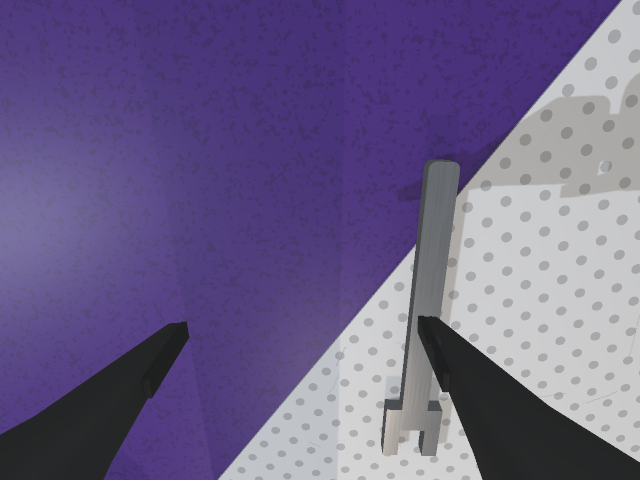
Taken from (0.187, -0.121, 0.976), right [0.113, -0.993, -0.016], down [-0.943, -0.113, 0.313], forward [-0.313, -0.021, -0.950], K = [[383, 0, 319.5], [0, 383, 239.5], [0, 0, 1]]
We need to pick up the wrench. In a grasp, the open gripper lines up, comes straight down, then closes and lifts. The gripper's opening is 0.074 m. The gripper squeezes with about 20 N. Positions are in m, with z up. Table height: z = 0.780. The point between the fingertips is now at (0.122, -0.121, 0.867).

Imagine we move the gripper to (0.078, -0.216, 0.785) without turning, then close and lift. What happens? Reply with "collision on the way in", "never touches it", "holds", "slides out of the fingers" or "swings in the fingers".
holds

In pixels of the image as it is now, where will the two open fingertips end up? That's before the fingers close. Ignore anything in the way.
(403, 337) and (535, 333)

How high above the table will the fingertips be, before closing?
0.005 m
